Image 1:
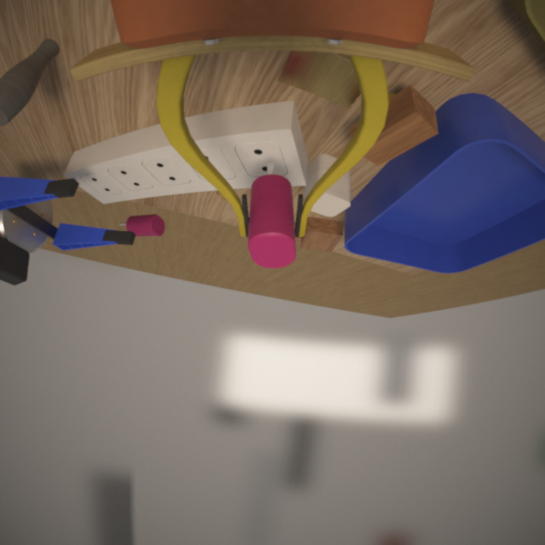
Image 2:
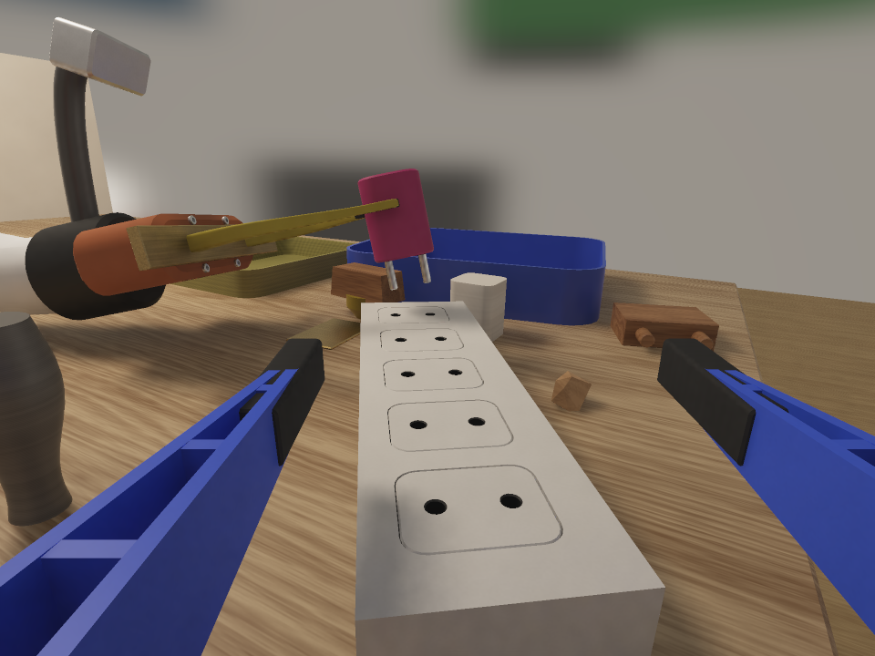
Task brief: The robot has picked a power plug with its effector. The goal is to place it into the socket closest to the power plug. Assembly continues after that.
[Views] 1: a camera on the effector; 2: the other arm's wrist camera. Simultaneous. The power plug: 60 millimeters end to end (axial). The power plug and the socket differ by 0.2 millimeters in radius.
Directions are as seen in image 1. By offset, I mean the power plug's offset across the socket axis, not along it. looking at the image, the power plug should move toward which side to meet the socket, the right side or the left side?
the left side
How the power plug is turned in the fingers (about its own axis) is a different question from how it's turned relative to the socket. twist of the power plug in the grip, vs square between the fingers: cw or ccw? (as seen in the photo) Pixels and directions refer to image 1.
ccw
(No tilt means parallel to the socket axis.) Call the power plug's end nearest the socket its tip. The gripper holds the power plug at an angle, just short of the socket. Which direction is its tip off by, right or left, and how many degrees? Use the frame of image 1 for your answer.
Left, 5 degrees
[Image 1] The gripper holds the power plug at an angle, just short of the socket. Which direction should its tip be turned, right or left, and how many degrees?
Right, 5 degrees
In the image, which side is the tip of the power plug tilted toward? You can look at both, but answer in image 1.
Left
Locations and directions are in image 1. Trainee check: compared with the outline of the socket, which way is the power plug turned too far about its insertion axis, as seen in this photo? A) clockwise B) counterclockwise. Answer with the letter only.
A
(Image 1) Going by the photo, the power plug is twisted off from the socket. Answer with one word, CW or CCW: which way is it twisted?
CW
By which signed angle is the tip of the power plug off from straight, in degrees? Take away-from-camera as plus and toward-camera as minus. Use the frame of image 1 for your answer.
+14°
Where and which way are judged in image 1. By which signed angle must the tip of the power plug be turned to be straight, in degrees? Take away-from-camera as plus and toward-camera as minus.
-14°
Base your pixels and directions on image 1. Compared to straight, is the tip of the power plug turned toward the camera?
No
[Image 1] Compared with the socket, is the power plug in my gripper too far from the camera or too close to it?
It's too close to the camera.
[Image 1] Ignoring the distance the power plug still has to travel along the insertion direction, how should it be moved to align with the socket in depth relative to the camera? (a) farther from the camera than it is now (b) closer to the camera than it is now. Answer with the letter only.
a
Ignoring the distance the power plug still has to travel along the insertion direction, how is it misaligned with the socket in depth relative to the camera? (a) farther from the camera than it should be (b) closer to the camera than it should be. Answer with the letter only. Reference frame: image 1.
b
